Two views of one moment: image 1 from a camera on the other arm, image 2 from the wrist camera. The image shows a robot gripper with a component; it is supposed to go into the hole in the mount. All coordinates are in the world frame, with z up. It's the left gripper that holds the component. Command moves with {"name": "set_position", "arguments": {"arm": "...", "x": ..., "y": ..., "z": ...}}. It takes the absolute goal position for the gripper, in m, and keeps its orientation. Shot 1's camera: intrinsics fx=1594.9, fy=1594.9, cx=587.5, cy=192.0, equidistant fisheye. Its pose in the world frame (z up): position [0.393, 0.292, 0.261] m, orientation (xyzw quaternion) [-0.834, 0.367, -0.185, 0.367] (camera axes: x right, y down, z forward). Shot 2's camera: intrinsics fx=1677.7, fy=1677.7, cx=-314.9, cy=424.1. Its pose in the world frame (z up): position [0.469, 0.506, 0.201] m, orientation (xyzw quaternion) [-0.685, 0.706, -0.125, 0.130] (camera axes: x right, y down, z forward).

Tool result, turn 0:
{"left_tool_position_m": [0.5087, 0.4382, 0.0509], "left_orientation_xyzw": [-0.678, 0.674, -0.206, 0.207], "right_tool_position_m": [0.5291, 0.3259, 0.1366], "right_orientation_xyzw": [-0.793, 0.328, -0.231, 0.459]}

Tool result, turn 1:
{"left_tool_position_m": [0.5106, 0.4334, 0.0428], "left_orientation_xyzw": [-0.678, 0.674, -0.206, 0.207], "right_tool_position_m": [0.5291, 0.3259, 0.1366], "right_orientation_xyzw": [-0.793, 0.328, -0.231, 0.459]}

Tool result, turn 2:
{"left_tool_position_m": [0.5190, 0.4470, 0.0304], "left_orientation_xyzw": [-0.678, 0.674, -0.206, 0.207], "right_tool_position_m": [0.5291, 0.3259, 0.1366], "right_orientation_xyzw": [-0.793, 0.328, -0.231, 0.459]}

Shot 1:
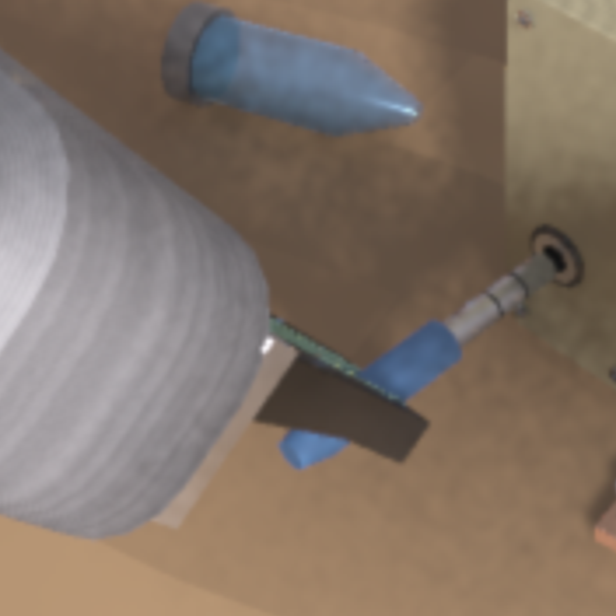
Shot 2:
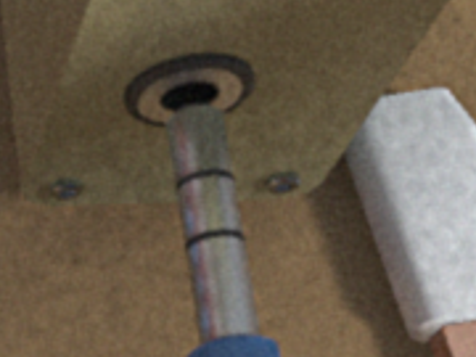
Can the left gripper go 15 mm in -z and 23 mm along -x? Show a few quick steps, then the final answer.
Now at [0.5190, 0.4470, 0.0304]
Move by [-0.0230, 0.0000, -0.0150]
x: 0.5190 - 0.0230 = 0.4960
y: 0.4470 + 0.0000 = 0.4470
z: 0.0304 - 0.0150 = 0.0154
Answer: {"name": "set_position", "arguments": {"arm": "left", "x": 0.4960, "y": 0.4470, "z": 0.0154}}
